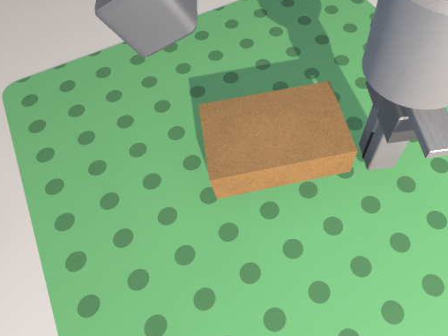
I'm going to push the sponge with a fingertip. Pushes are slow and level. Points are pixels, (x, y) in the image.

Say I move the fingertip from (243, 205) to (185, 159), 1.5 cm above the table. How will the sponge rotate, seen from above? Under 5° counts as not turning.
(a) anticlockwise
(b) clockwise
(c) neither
b

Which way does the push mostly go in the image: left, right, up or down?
left
